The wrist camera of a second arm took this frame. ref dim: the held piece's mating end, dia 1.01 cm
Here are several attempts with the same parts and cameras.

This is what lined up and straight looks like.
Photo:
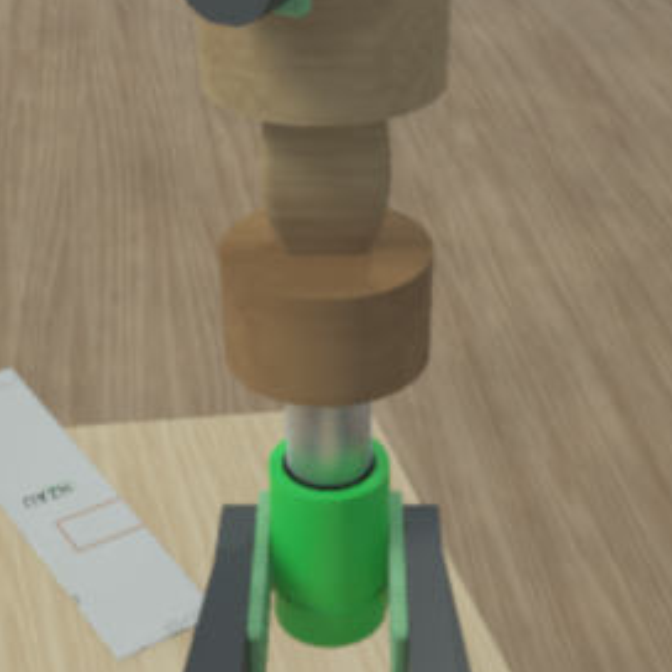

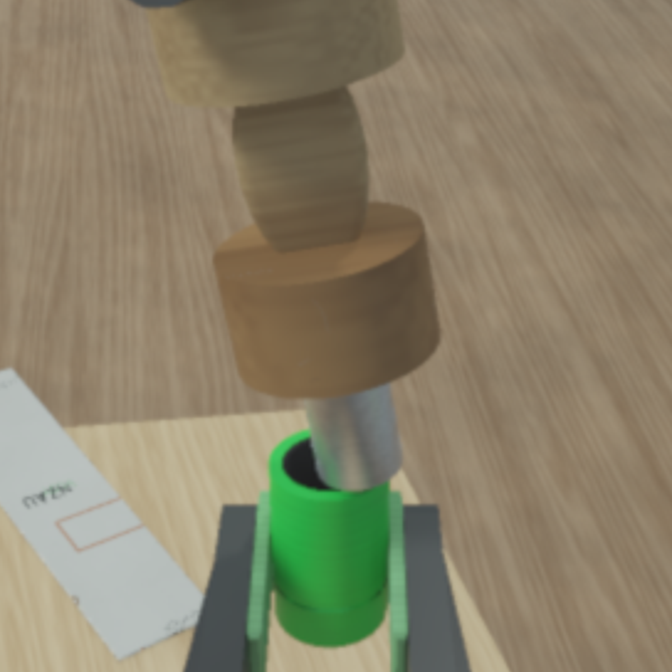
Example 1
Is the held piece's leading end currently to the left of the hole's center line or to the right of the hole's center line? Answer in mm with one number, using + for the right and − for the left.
3.8
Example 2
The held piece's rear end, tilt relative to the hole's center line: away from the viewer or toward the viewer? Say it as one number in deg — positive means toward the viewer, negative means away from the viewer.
-6
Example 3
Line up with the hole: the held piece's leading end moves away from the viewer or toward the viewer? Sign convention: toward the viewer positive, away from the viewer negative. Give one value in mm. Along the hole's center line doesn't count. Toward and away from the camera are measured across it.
-2.6
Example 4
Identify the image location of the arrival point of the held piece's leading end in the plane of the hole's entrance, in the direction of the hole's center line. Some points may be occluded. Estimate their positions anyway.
(361, 475)
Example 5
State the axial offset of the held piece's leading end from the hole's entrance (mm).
1.1 mm

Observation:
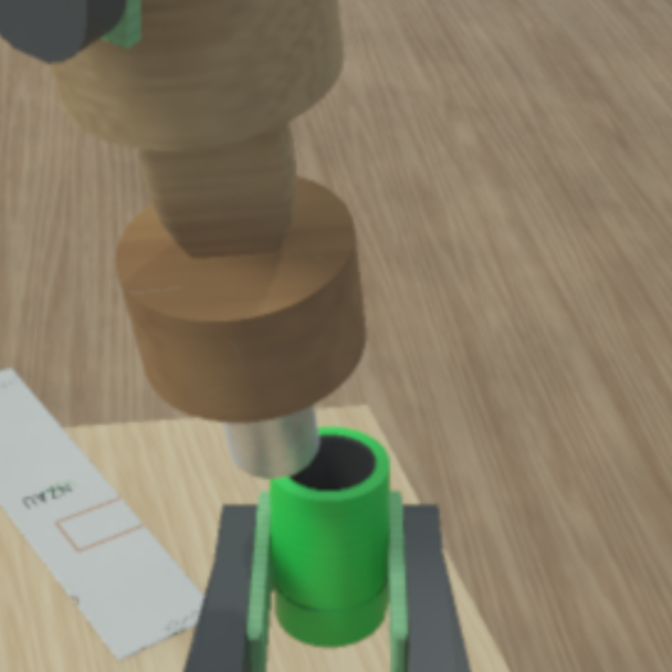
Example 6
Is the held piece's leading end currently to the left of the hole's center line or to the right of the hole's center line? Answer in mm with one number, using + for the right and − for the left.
-6.2
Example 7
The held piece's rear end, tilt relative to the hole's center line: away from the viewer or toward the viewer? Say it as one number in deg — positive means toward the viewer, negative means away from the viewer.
10
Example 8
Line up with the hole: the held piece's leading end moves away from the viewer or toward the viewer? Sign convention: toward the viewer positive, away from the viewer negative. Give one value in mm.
-7.5
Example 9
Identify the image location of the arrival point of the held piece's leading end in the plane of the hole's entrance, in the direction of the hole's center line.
(277, 503)
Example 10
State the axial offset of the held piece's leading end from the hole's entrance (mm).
8.1 mm

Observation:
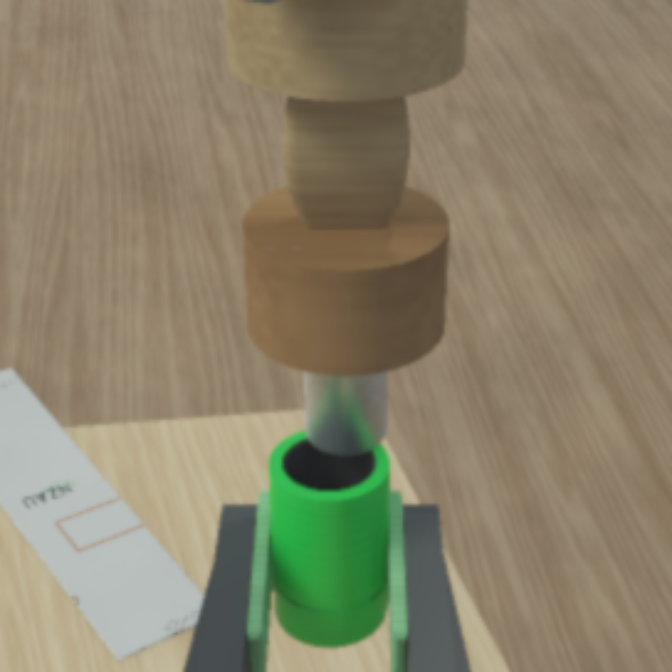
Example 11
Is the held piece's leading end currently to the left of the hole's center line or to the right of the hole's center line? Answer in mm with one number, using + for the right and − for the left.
2.1
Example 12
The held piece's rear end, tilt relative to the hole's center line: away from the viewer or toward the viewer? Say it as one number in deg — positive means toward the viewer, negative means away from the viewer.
0
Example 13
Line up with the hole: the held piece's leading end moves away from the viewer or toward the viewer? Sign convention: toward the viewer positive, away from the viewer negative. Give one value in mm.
5.8
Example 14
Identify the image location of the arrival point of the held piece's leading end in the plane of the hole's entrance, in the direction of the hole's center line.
(346, 433)
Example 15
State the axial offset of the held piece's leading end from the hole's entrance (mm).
0.2 mm

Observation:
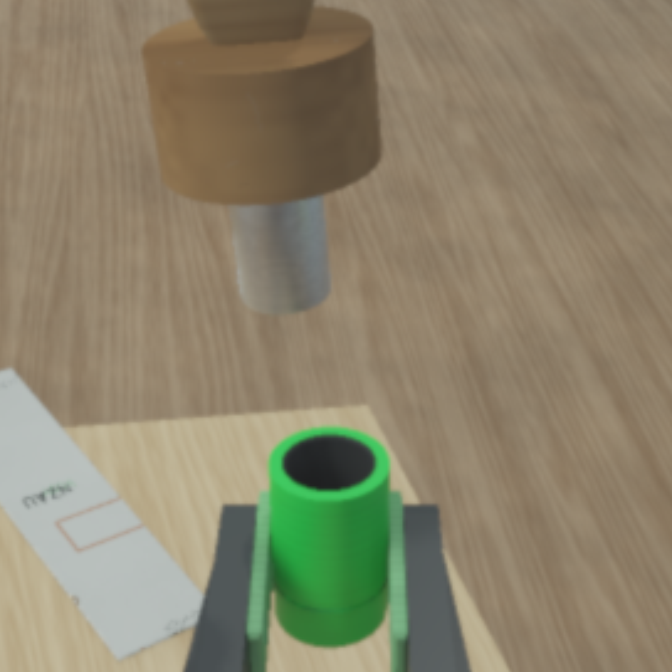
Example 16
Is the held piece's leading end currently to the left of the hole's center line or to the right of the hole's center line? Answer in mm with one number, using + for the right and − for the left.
-4.5
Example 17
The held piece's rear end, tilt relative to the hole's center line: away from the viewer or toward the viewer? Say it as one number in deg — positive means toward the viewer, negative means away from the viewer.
-2
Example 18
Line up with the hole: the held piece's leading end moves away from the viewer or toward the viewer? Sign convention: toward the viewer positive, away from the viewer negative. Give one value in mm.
0.7
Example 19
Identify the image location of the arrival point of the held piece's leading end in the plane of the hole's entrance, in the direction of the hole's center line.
(291, 459)
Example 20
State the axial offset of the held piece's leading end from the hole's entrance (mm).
22.8 mm

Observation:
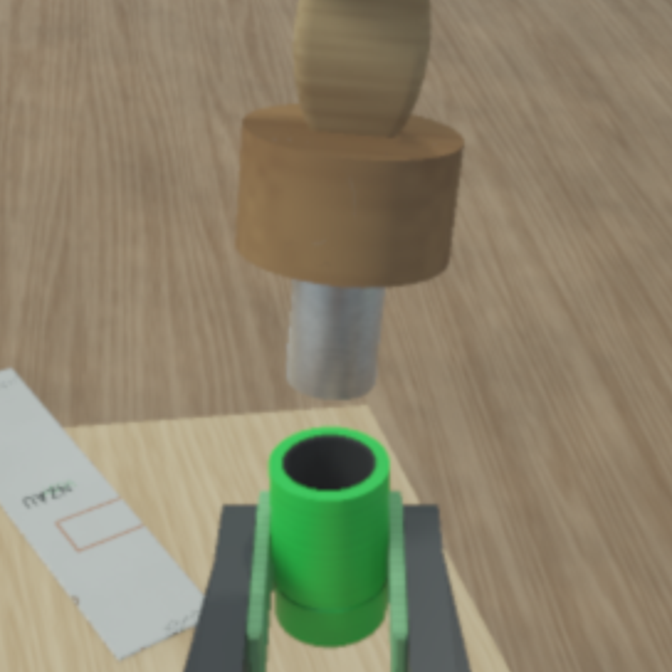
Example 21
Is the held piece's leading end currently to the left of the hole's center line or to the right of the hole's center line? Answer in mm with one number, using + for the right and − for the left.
0.3
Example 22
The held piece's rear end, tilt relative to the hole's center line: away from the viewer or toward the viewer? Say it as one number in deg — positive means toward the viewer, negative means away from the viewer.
-9
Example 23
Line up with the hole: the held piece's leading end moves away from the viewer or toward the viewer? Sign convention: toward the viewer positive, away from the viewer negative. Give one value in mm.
-2.6
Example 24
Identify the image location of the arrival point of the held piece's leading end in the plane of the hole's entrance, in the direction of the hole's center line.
(331, 475)
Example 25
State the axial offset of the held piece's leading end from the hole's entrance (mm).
13.2 mm
